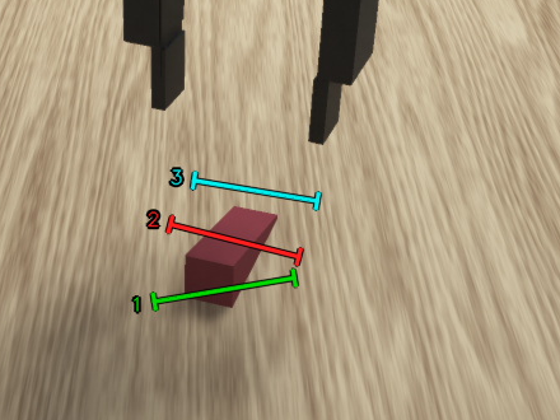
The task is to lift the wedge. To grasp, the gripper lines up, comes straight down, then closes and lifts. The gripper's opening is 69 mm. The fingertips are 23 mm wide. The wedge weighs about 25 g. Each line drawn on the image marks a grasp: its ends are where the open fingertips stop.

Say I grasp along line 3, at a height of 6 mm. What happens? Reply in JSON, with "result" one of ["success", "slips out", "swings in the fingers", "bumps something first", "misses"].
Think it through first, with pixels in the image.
Open fingertips: (194, 180) and (317, 201)
Way in: clear.
Between the pads: nothing. They close 13 mm to the side of it.
Answer: {"result": "misses"}
